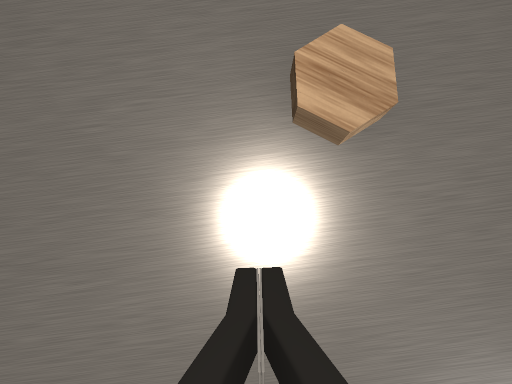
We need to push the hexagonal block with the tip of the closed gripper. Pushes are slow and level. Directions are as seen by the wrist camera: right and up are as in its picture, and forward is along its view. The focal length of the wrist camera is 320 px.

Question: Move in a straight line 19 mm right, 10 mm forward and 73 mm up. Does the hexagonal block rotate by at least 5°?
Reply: Yes

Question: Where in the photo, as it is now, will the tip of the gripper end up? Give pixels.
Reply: [311, 79]

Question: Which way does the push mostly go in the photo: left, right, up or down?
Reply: up

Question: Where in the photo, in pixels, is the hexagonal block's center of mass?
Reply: [339, 87]
